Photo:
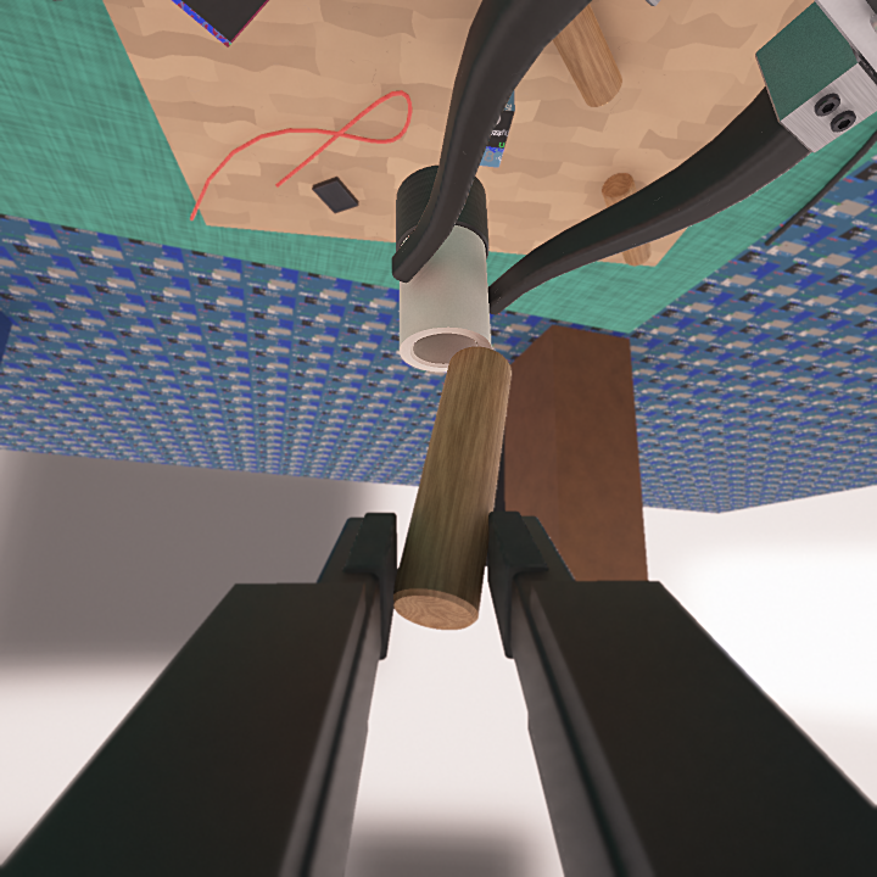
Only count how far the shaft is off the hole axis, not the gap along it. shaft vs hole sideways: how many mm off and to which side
12.4 mm, right
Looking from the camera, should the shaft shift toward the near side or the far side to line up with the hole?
Near side
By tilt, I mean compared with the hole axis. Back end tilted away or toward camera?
toward
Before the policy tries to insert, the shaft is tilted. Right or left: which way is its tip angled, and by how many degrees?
Right, 10 degrees
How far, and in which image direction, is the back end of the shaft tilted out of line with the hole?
10° to the left
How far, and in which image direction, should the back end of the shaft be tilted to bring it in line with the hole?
10° to the right
